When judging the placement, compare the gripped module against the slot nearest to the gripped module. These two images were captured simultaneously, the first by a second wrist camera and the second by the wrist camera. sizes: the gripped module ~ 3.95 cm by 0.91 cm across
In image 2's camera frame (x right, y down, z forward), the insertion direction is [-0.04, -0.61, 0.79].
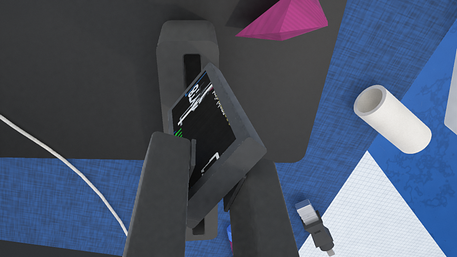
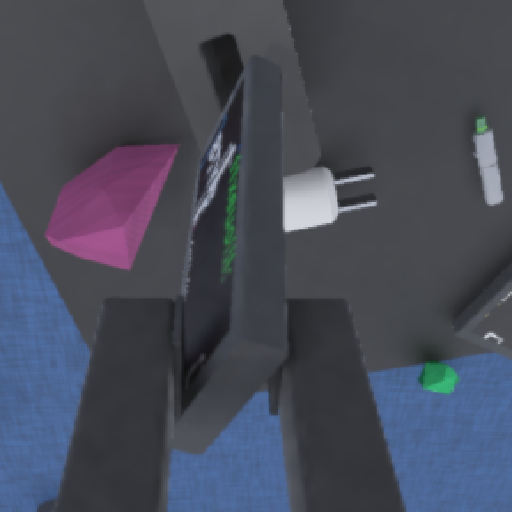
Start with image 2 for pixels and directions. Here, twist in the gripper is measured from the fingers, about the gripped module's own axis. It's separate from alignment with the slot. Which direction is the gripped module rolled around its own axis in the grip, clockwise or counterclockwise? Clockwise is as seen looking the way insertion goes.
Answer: Clockwise
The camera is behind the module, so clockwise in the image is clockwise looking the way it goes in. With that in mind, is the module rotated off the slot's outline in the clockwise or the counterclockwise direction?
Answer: It's rotated off in the clockwise direction.
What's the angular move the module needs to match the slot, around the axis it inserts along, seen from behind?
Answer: 41 degrees counterclockwise
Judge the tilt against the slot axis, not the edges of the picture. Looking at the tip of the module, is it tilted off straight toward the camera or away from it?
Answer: Toward
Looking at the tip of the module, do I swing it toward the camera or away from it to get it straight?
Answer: Away
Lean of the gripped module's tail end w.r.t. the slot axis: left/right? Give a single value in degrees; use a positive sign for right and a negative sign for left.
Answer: -3
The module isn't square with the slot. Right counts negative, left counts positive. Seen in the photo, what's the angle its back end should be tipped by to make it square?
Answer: -3°
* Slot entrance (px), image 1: (193, 86)
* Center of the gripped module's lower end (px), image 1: (193, 92)
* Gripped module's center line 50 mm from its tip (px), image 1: (203, 128)
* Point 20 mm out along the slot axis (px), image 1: (193, 102)
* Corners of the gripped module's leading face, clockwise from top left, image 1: (209, 61), (221, 71), (178, 121), (166, 112)
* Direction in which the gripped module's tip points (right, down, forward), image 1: [-0.18, -0.43, 0.89]
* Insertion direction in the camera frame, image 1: [-0.09, -0.54, 0.84]
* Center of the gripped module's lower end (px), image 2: (237, 117)
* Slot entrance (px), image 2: (237, 103)
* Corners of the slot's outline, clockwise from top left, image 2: (199, 43), (233, 33), (271, 157), (241, 165)
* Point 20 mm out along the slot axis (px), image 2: (238, 134)
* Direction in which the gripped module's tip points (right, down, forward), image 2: [0.01, -0.72, 0.70]
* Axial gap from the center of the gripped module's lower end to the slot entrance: 8.4 mm
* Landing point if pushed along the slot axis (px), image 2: (237, 105)
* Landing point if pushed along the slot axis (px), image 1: (193, 86)
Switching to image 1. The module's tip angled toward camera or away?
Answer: away
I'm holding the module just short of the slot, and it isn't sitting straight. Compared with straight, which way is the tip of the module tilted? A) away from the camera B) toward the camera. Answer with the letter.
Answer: A
